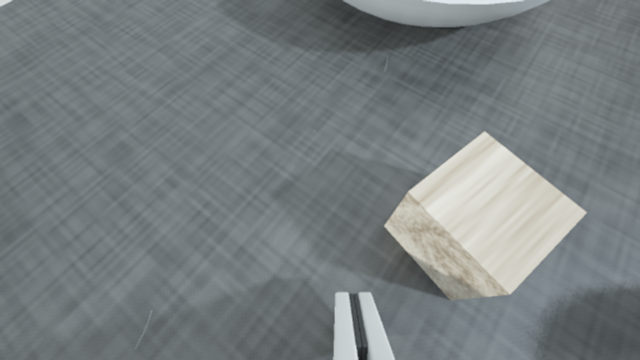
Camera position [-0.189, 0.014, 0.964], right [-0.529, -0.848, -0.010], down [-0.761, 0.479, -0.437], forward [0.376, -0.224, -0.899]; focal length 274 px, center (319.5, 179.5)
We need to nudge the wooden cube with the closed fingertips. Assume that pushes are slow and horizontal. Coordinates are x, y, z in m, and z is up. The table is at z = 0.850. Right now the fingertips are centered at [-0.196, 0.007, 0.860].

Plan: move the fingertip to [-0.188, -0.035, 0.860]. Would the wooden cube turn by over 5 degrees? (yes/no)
yes
